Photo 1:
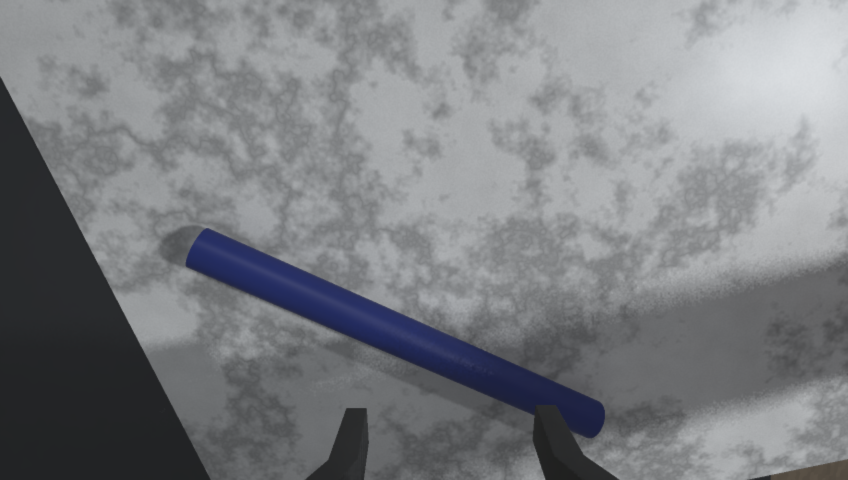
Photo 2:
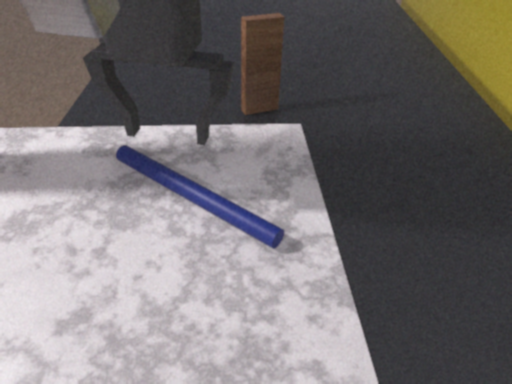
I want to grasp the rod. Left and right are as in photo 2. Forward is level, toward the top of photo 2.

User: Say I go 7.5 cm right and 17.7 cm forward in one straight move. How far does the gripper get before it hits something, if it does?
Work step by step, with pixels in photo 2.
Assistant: Path of the gripper's tip: (168, 136) to (254, 58)
Height above the table: 7.3 cm to 7.3 cm
Nothing is in the way.
Answer: All the way
